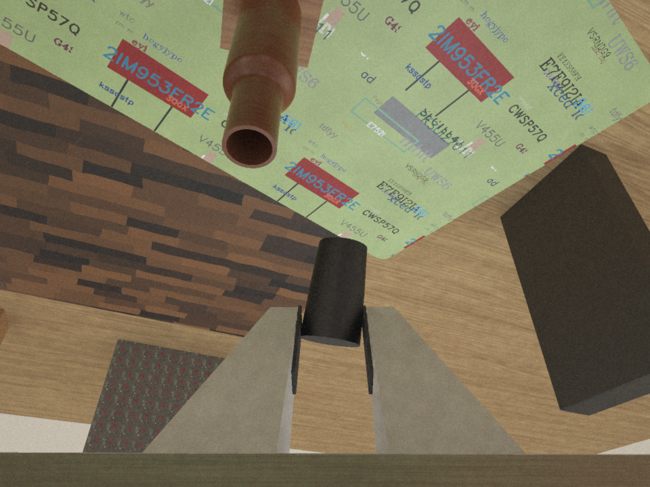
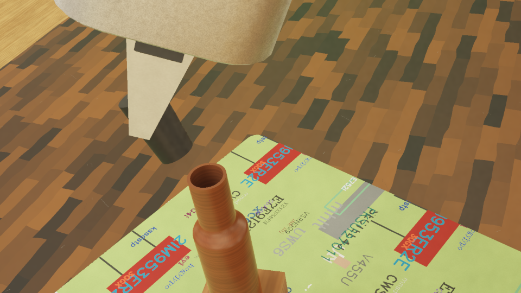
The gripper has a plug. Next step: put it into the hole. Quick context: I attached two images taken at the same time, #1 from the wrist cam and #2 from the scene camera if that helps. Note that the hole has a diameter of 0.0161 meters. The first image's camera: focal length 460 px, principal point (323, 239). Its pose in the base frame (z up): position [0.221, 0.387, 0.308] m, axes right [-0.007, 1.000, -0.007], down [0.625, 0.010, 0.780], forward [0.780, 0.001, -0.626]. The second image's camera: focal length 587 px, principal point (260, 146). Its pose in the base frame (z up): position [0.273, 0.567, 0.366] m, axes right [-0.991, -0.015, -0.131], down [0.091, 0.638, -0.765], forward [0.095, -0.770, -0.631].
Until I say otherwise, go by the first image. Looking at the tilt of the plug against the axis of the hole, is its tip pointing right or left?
Right
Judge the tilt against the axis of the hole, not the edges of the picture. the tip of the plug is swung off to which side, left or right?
right
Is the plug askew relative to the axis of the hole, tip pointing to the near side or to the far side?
Near side
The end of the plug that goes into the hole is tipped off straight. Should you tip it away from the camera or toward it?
away
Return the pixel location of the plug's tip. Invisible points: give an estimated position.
(343, 245)
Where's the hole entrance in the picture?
(249, 147)
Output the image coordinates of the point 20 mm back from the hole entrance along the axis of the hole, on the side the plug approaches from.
(242, 188)
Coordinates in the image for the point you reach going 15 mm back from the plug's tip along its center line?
(336, 295)
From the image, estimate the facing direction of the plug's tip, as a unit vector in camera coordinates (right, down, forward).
[0.15, -0.93, 0.33]
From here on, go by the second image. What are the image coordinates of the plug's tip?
(176, 152)
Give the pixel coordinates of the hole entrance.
(206, 176)
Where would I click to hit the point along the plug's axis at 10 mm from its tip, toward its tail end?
(163, 132)
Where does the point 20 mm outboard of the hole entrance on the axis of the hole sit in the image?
(198, 143)
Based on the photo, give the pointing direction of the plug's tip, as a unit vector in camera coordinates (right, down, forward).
[0.45, 0.77, 0.45]
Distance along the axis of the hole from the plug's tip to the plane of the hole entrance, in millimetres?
42 mm
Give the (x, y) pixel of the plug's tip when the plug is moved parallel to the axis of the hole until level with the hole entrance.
(198, 225)
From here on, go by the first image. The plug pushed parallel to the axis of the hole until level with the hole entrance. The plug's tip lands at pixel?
(340, 150)
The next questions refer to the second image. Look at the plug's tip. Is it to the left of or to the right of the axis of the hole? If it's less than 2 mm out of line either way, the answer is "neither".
Left
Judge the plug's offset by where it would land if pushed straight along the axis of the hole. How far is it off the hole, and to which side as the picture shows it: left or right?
10 mm to the left
